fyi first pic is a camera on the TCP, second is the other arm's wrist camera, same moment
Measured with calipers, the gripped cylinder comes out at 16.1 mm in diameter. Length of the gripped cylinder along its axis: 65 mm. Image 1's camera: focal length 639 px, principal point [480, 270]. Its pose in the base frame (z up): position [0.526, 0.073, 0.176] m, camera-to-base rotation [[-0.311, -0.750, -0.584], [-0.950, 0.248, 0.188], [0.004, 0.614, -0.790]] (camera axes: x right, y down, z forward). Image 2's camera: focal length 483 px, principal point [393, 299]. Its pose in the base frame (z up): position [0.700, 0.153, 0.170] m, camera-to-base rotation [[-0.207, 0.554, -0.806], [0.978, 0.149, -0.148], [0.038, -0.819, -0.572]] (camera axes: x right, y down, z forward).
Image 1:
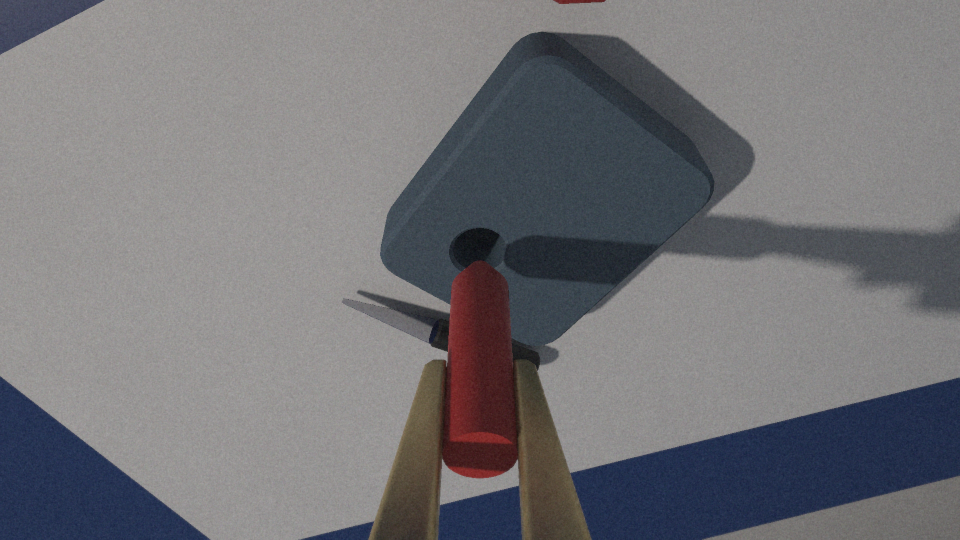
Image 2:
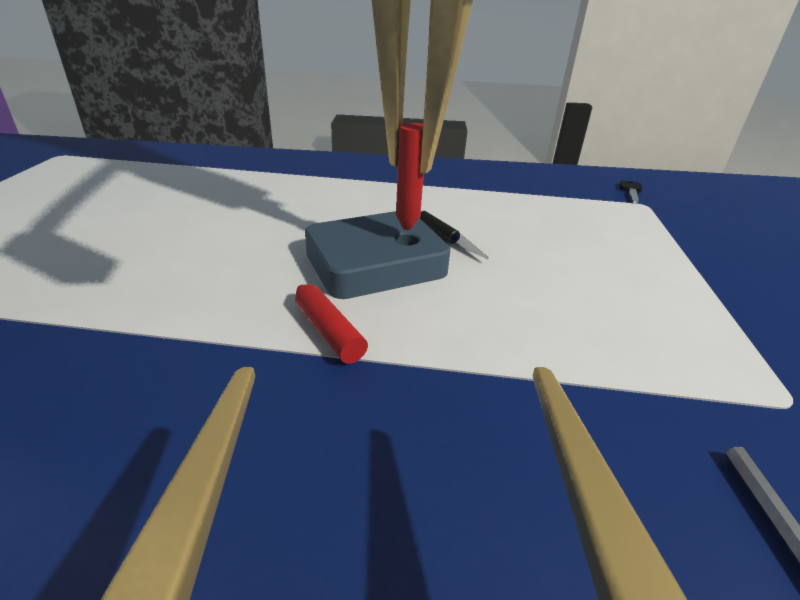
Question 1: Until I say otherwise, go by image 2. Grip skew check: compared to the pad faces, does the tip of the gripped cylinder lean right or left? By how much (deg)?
0°
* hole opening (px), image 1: [479, 252]
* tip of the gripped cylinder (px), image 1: [480, 268]
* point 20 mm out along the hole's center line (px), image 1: [480, 295]
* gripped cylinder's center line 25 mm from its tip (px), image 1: [480, 326]
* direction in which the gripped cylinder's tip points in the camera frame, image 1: [0.00, -0.61, 0.79]
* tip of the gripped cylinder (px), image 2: [407, 228]
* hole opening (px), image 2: [406, 238]
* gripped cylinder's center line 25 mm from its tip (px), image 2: [409, 192]
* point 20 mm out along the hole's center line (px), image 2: [408, 210]
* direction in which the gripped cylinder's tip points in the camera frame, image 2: [-0.04, 0.82, 0.57]
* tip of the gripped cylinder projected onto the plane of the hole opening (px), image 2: [406, 238]
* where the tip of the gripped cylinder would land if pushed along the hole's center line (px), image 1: [479, 252]
